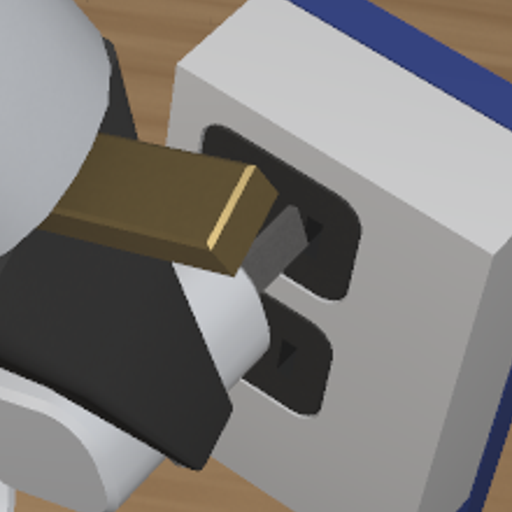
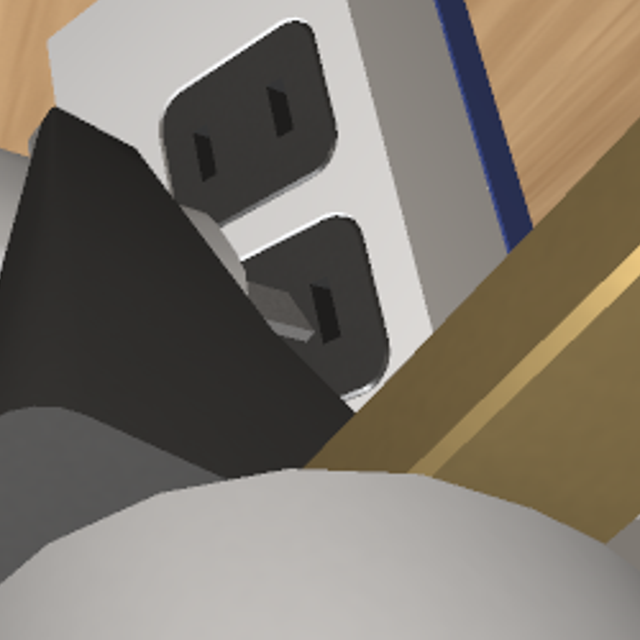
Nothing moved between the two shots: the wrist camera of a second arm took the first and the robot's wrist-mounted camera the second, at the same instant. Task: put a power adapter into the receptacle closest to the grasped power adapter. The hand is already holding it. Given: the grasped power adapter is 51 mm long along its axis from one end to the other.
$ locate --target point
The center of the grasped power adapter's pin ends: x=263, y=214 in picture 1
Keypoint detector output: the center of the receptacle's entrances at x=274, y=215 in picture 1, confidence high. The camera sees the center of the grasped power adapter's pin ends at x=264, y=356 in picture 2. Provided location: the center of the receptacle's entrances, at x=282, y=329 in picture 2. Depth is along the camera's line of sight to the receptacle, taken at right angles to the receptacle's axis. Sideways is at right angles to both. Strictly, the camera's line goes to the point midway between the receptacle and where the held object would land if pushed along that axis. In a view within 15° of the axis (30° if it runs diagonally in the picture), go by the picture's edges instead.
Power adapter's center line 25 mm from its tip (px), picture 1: x=151, y=327
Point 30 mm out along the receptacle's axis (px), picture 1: x=141, y=343
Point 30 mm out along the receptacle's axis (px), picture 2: x=90, y=289
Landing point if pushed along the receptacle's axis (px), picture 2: x=286, y=360
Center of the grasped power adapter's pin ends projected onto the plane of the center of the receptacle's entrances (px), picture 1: x=279, y=198

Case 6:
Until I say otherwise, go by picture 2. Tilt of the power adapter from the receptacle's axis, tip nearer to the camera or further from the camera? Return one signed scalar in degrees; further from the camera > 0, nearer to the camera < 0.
-1

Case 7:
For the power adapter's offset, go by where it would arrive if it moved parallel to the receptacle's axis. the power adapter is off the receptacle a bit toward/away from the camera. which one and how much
toward, 1 mm

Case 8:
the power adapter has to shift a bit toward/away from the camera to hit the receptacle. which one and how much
away, 1 mm

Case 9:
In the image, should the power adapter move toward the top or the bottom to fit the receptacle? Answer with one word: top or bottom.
top

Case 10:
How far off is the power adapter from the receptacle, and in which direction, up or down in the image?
3 mm down

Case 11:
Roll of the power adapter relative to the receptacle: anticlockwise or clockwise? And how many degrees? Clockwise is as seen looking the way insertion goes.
24 degrees anticlockwise
